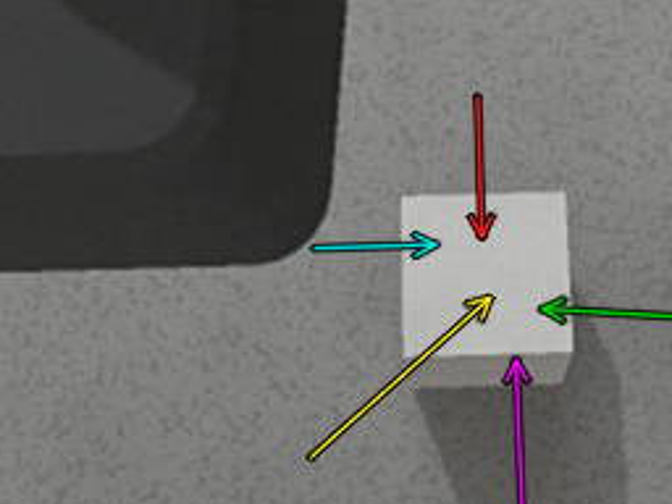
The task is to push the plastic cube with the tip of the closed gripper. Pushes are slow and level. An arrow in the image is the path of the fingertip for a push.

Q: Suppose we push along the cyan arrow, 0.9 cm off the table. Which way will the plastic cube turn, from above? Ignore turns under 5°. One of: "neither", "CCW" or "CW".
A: CW
